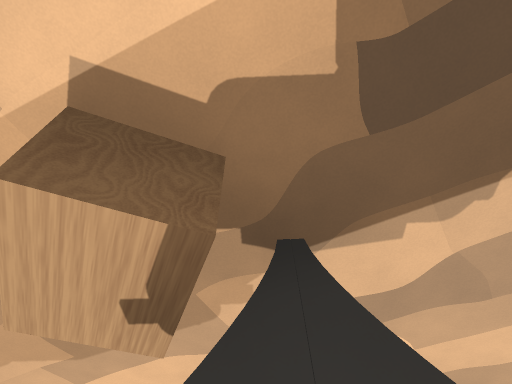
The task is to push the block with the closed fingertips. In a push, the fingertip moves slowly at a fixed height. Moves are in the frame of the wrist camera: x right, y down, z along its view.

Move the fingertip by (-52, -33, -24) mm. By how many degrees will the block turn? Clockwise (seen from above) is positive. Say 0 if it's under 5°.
-27
